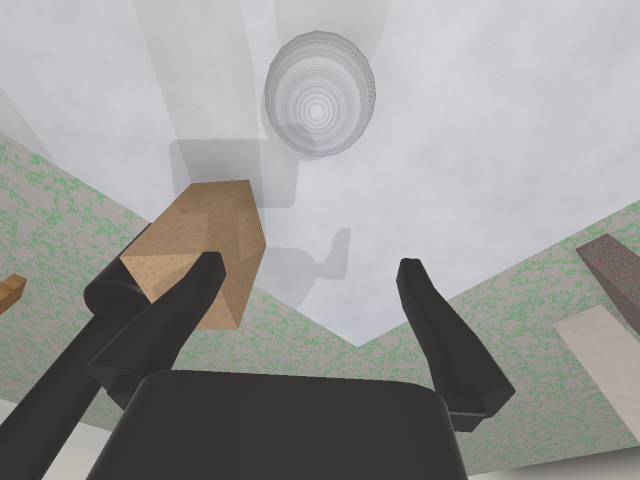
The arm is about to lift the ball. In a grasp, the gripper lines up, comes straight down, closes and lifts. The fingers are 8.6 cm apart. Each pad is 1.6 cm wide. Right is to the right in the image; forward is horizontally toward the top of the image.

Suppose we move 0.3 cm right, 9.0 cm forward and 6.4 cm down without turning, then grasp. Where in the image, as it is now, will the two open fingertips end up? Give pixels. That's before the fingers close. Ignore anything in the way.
[235, 38] and [414, 39]

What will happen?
It slips out as the fingers close.
